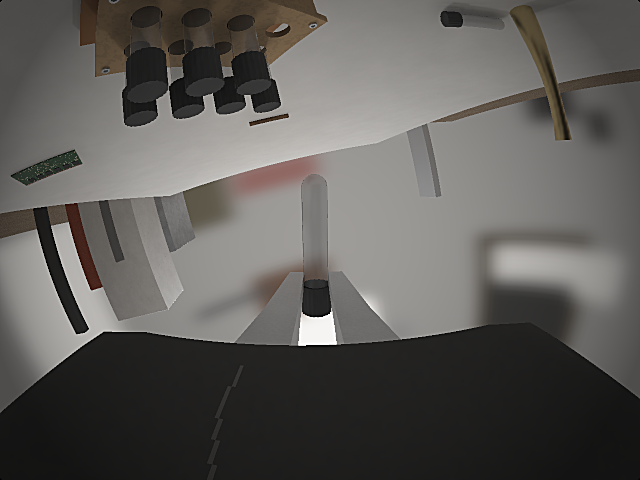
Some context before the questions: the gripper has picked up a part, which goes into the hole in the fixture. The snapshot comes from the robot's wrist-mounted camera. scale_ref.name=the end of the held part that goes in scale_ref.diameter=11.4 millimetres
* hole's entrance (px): (278,30)
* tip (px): (314,174)
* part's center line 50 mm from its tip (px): (316,283)
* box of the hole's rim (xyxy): [265, 23, 290, 37]
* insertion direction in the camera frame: [-0.23, -0.95, -0.23]
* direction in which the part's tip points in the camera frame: [-0.02, -0.99, -0.17]
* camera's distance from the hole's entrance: 13.6 cm
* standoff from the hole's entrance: 76.2 mm
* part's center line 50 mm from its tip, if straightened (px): (338,278)
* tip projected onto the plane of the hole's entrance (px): (278,30)
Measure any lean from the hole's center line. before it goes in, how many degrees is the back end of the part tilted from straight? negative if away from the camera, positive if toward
+4°
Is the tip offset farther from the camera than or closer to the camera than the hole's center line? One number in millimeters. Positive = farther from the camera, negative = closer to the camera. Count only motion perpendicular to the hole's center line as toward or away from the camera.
0.0
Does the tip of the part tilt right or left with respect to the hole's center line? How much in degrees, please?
right, 13°
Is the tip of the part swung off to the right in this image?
Yes.
